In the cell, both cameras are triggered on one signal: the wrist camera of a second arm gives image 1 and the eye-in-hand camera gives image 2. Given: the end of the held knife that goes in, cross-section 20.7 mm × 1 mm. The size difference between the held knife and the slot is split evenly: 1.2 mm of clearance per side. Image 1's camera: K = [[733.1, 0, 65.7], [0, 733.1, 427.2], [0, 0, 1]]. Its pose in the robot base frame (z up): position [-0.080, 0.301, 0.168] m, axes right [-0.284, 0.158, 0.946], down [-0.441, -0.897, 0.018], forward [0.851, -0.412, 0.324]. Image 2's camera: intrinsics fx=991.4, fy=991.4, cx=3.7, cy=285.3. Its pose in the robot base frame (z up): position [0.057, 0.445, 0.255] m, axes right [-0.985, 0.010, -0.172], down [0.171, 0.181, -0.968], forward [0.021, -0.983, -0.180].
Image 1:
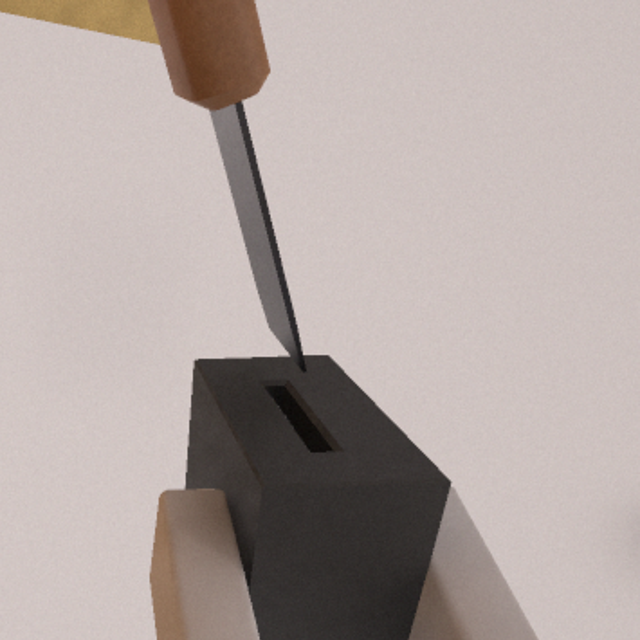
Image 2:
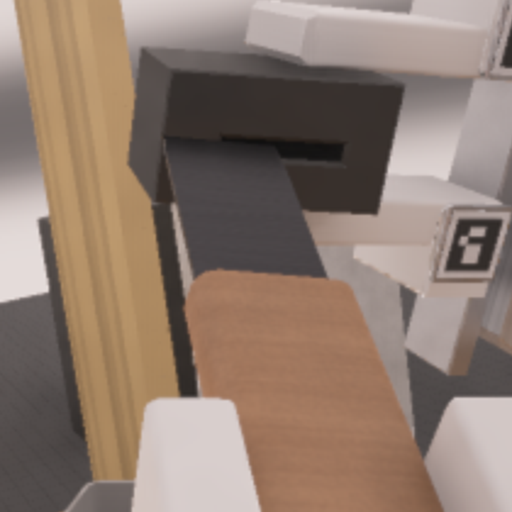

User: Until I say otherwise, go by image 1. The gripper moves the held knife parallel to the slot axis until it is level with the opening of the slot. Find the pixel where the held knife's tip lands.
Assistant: [282, 376]

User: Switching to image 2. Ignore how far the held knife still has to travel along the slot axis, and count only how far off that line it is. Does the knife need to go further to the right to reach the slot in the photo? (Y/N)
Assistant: Y

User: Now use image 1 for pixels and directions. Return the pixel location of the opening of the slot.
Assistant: [297, 412]

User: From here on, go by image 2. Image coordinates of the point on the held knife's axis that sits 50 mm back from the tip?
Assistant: [279, 336]

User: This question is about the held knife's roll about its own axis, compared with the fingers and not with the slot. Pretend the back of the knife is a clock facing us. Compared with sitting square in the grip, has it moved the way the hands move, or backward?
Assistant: It has moved the way the hands move, 7°.

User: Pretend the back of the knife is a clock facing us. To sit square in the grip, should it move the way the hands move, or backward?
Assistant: It should move backward, 7°.

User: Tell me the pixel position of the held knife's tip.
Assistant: [218, 141]

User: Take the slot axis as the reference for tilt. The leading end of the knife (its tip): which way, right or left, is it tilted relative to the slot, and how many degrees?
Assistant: Right, 2°

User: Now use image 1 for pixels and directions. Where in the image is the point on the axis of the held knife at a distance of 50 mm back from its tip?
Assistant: [204, 28]

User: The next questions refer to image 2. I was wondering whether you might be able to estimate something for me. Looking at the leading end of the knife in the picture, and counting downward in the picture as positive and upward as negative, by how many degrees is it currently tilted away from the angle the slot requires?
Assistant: -20°

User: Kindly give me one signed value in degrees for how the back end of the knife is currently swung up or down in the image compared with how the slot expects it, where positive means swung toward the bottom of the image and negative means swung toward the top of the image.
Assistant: +20°

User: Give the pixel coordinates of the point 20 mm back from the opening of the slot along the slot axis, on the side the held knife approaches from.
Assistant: [320, 178]

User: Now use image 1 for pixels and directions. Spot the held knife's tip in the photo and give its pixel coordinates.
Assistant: [286, 348]

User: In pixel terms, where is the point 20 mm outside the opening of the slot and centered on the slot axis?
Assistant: [316, 285]

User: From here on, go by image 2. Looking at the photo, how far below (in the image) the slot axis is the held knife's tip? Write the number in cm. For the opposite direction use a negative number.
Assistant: -0.3

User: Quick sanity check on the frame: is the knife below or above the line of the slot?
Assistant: Above

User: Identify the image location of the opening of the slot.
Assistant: [283, 150]

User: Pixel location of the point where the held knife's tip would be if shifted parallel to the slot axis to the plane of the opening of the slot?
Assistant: [211, 135]

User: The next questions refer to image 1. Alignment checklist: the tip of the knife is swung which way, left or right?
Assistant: right

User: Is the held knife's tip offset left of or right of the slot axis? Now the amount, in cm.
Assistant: Left, 0.3 cm

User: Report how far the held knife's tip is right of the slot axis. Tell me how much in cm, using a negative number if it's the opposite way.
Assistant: -0.3
